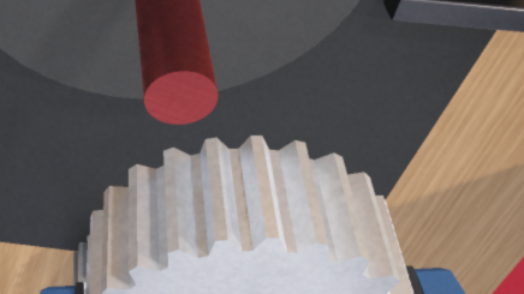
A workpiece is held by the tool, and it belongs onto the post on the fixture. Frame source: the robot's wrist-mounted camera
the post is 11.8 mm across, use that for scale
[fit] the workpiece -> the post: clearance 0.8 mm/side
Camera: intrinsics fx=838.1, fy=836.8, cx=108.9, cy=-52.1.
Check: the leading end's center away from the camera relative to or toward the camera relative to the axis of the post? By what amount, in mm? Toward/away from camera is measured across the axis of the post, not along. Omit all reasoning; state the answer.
4.2 mm toward
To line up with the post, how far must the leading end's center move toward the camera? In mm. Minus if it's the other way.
-4.2
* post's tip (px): [181, 98]
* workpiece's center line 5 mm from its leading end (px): [241, 273]
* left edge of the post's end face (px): [144, 103]
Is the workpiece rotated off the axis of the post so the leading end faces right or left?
right
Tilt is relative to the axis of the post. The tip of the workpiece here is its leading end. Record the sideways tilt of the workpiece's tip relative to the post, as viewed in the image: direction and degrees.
Right, 3°
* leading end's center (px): [237, 238]
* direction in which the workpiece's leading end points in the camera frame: [0.02, -0.57, 0.82]
